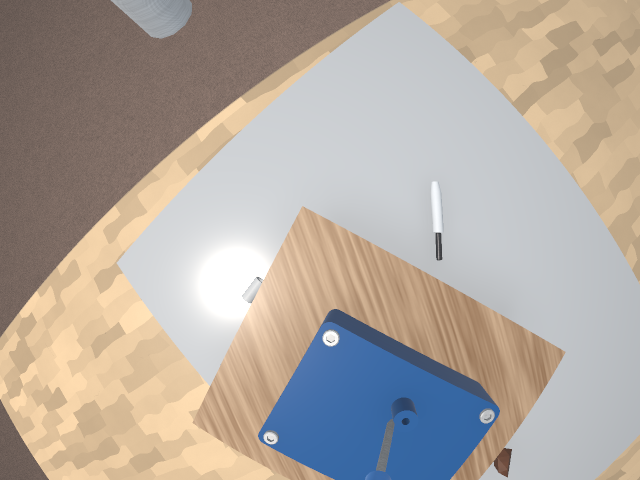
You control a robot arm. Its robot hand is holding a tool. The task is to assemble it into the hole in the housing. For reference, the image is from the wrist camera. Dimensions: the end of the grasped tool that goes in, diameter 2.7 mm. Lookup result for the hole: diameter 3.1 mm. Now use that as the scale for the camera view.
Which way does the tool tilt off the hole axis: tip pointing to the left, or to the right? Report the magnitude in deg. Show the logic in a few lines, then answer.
Tip at (391, 419)
30 mm back along its center line: (382, 464)
If it were straight, that would be at (397, 465)
The difference has a component of 15.3 px to the left
At about 3.48 px/mm, that's 15.3 / 3.48 = 4.4 mm
Its back end leans asin(4.4 / 30) = 8° that way, so its tip points to the right
Answer: Right, 8°
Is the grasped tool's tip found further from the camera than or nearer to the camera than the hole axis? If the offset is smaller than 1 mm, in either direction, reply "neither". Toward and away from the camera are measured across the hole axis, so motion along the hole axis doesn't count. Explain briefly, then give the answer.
Tip at (391, 419), hole at (405, 421)
Gap along the axis ≈ 1.2 mm
Pushed straight in, it lands at (391, 417)
Its miss has a component of 6.4 px nearer to the camera
Scale that way ≈ 2.3 px/mm
Offset = 6.4 / 2.3 = 2.8 mm
Answer: Nearer
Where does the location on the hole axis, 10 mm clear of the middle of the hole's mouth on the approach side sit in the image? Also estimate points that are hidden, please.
(408, 434)
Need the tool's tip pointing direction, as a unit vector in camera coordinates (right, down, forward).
[0.28, 0.00, 0.96]
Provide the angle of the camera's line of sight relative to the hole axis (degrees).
29°
